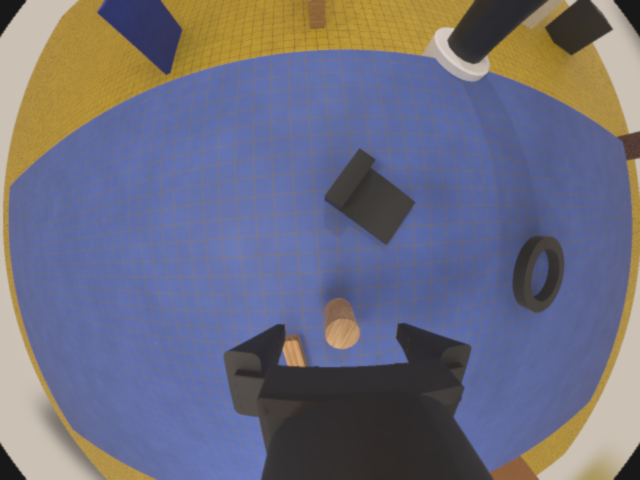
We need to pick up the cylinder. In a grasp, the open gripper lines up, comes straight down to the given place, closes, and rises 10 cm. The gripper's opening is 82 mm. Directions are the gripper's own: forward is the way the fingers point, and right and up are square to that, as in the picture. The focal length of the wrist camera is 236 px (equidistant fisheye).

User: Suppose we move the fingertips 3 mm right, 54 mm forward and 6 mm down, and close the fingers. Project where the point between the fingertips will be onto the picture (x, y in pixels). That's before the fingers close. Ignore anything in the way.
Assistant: (340, 313)

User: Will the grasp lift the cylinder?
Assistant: Yes

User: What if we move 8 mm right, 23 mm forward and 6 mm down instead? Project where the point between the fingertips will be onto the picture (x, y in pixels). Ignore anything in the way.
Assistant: (349, 327)

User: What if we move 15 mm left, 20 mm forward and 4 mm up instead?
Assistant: (321, 317)

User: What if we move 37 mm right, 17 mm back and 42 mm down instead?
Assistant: (390, 388)

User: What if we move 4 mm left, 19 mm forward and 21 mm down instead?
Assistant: (334, 345)
